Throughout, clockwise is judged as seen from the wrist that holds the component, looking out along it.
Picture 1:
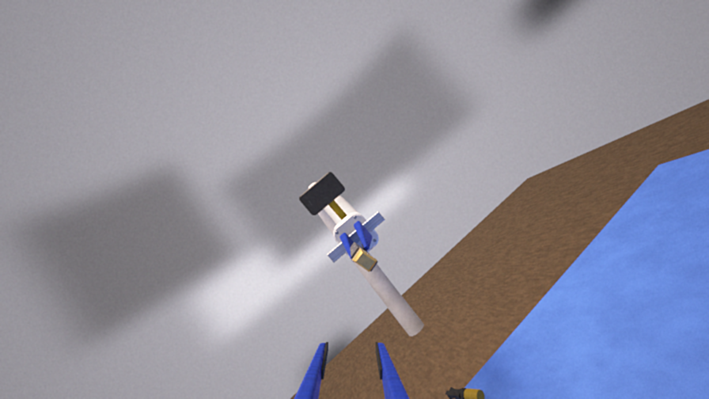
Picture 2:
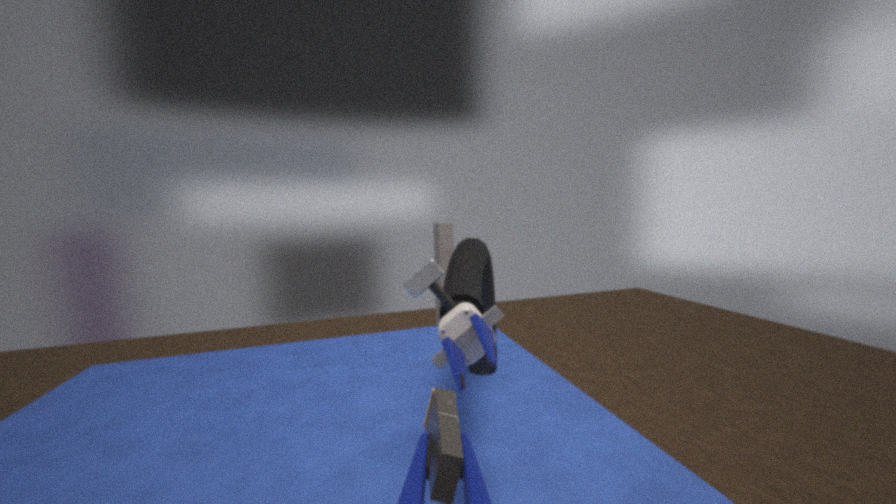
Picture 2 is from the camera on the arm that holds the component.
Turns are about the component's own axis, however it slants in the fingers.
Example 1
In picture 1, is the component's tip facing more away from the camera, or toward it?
toward

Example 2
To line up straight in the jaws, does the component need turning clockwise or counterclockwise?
counterclockwise

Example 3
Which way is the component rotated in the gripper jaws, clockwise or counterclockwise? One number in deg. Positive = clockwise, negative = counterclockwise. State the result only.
15
